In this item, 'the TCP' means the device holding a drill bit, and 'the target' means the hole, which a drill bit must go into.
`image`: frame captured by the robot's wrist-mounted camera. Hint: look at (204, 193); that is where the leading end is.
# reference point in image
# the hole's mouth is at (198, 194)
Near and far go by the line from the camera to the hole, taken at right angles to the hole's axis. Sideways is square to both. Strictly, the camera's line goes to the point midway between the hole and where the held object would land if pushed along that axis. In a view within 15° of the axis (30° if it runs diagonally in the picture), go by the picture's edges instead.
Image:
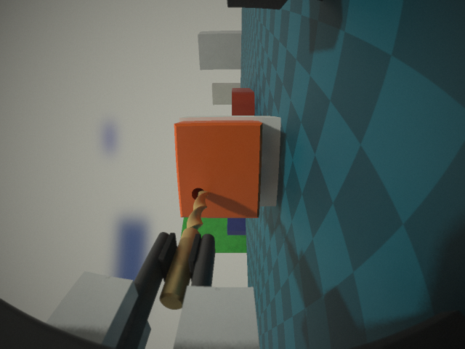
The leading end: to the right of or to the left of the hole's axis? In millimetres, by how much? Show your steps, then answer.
Leading end at (204, 193), hole at (198, 194)
Gap along the axis ≈ 0.1 mm
Pushed straight in, it lands at (204, 193)
Its miss has a component of 4.9 px to the right
Scale that way ≈ 1.65 px/mm
Offset = 4.9 / 1.65 = 3.0 mm
So: right, 3.0 mm

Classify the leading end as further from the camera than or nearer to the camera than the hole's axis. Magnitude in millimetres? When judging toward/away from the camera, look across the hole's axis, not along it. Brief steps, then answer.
Leading end at (204, 193), hole at (198, 194)
Gap along the axis ≈ 0.1 mm
Pushed straight in, it lands at (204, 193)
Its miss has a component of 3.1 px nearer to the camera
Scale that way ≈ 1.52 px/mm
Offset = 3.1 / 1.52 = 2.0 mm
So: nearer, 2.0 mm
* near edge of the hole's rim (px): (200, 188)
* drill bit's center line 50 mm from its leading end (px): (190, 239)
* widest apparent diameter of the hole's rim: 14 px
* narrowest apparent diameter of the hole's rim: 13 px
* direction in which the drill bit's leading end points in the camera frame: [0.00, -0.29, 0.96]
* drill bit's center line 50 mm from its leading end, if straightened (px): (190, 239)
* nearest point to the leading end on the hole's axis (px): (198, 194)
